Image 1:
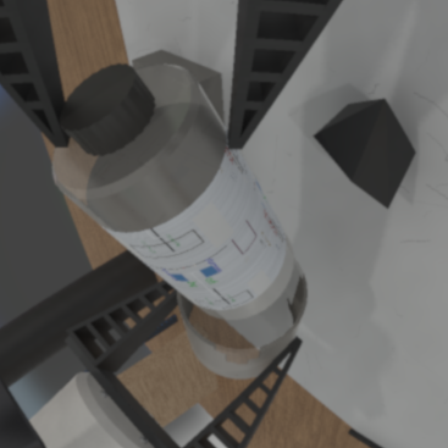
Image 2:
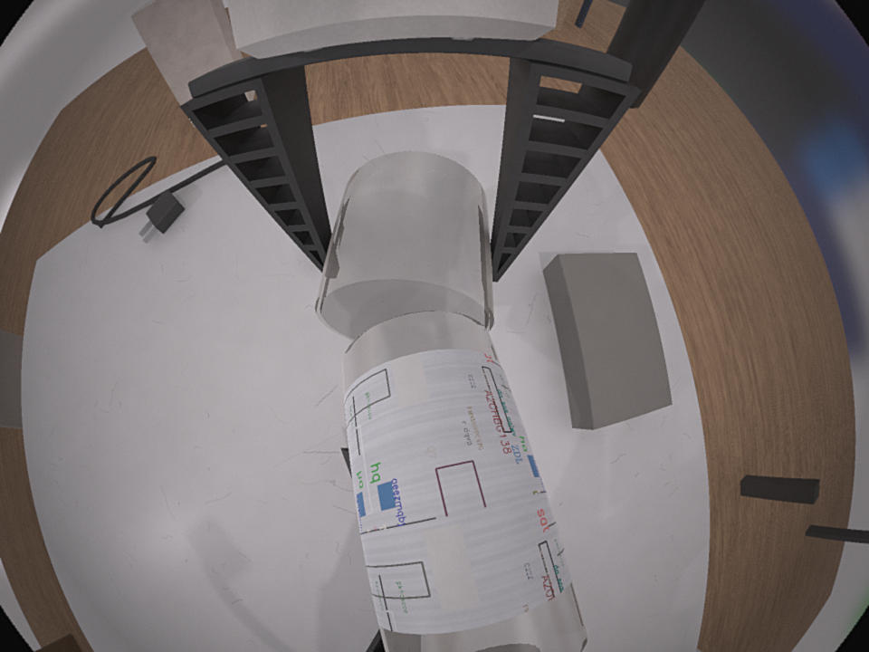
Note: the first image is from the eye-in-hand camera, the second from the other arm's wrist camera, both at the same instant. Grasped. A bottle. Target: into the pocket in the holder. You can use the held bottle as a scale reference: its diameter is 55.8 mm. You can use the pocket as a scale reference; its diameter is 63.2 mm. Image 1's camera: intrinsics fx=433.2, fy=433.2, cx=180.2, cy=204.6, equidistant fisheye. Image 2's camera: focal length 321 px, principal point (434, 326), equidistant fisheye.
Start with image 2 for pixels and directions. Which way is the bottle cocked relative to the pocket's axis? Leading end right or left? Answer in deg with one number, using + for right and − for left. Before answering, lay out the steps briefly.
Leading end at (417, 357)
50 mm back along its center line: (448, 492)
If it were straight, that would be at (410, 495)
The difference has a component of 34.1 px right
At about 3.1 px/mm, that's 34.1 / 3.1 = 11.0 mm
Its back end leans asin(11.0 / 50) = 13° that way, so its leading end points left
Final answer: -13
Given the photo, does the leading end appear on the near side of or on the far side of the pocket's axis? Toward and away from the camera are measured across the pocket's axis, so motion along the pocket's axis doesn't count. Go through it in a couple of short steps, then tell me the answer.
Image 2: leading end at (417, 357), pocket at (403, 322)
Image 1: leading end at (239, 267), pocket at (242, 289)
Let g be the gap along the axis, d the offset away from image 2's camera, and s the offset to the right in image 2
s ≈ 5.9 mm
In image 2 it looks 12.4 mm out along the axis: 0.92 g + 0.39 d - 0.01 s = 12.4
In image 1 it looks -1.6 mm across the axis (right is positive): 0.74 d - 0.67 s = -1.6
Solving: g = 12.2 mm, d = 3.2 mm
Final answer: Far side
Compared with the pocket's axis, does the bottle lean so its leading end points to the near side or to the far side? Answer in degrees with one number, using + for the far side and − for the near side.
17
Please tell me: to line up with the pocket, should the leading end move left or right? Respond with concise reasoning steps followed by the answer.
Leading end at (417, 357), pocket at (403, 322)
Gap along the axis ≈ 12.2 mm
Pushed straight in, it lands at (419, 327)
Its miss has a component of 15.6 px right
Scale that way ≈ 2.64 px/mm
Offset = 15.6 / 2.64 = 5.9 mm
Final answer: Left
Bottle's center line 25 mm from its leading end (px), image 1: (220, 244)
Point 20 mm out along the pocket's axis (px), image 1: (243, 272)
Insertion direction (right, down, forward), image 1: [0.11, 0.58, 0.81]
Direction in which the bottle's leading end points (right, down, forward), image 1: [0.46, 0.53, 0.71]
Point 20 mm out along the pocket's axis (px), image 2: (399, 374)
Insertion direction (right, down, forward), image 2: [0.04, -0.92, 0.39]
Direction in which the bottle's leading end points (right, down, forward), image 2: [-0.21, -0.77, 0.60]
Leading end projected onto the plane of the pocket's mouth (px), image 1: (239, 278)
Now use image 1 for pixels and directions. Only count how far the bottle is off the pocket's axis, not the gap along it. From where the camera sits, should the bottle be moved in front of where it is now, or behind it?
in front
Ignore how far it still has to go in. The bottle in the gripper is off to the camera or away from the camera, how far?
Away from the camera, 6.6 mm.
